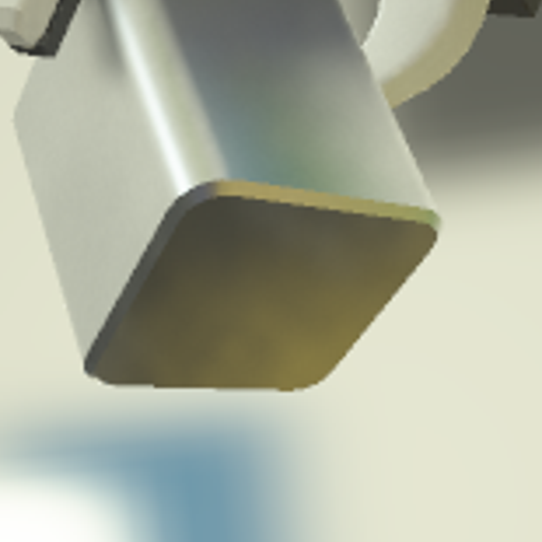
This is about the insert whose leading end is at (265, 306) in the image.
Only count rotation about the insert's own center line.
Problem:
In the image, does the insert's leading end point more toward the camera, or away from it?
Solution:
toward
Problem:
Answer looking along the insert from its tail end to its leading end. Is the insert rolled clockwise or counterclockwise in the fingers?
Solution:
clockwise
